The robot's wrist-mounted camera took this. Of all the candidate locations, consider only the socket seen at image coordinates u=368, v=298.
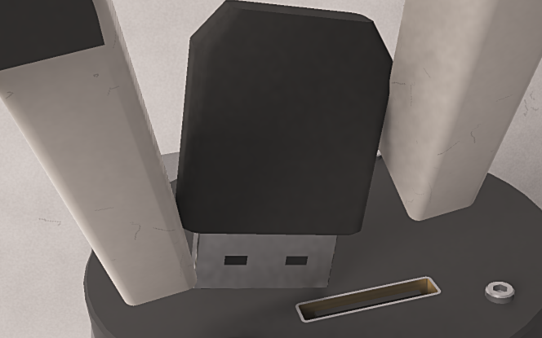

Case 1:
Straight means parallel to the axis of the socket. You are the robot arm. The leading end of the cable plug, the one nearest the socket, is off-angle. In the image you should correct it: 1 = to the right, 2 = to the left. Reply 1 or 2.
1
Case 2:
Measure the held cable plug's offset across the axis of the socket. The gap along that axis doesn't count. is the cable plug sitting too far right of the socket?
no
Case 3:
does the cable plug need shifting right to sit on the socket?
yes
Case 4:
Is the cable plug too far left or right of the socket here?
left
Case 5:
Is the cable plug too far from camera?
Yes
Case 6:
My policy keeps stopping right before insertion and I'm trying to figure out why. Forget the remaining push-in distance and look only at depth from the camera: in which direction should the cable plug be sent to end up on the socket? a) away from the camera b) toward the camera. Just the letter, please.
b
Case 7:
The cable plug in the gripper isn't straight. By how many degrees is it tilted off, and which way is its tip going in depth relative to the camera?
3°, tip toward the camera
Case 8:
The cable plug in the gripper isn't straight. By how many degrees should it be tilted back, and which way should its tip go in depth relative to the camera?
3°, tip away from the camera
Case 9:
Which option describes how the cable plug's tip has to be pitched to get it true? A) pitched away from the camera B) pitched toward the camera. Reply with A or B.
A
